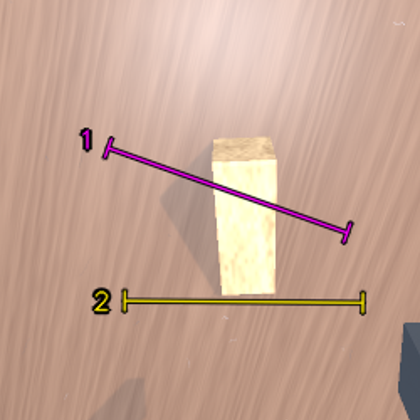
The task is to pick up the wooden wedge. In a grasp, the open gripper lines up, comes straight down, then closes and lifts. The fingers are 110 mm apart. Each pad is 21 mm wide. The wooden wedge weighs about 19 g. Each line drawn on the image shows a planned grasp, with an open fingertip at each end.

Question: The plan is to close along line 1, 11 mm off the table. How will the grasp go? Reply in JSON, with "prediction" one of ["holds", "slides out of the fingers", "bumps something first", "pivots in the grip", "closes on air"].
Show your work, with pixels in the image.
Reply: Open fingertips: (108, 148) and (347, 232)
Way in: clear.
The fingers overlap it by 18 mm from their tips.
Width at the pads: 32 mm
Once gripped, the pads press on it head-on.
Weight: about 19 g
Center of mass: (245, 205), 5 mm horizontally from the middle of where it's gripped
The pads can hold that.
Answer: {"prediction": "holds"}
